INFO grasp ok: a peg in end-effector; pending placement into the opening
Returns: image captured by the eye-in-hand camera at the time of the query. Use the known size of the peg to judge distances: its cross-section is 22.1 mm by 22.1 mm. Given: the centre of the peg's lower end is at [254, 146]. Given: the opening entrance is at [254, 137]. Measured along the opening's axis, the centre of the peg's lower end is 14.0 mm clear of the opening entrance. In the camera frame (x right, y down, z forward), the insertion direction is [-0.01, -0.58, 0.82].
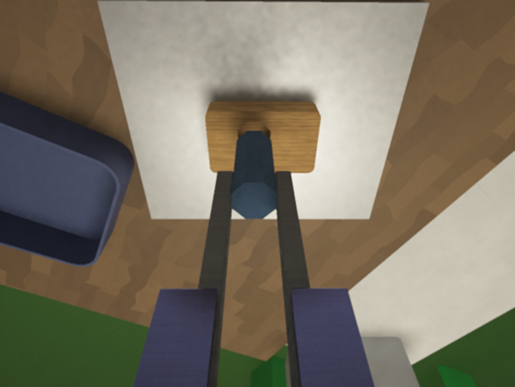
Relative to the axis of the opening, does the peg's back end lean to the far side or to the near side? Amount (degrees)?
0 deg

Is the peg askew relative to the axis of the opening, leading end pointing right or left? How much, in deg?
0 deg

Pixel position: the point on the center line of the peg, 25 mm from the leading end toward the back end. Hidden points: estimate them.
[254, 166]

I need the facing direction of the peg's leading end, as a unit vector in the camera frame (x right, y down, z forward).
[-0.01, -0.58, 0.82]

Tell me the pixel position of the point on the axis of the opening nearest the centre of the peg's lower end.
[254, 146]
